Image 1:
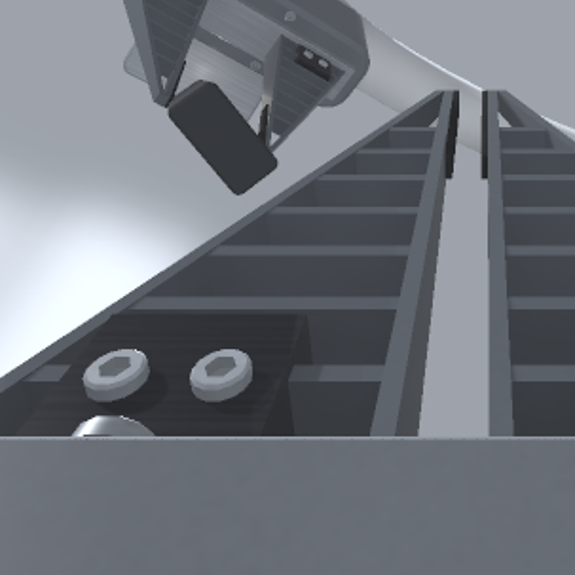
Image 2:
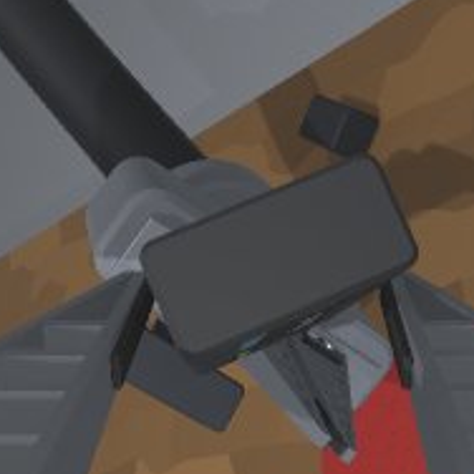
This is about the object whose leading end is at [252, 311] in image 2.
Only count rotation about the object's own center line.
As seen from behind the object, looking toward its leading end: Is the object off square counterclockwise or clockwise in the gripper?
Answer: Counterclockwise
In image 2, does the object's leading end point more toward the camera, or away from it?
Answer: Away
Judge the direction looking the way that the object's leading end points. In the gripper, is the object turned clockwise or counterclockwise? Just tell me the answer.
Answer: Counterclockwise
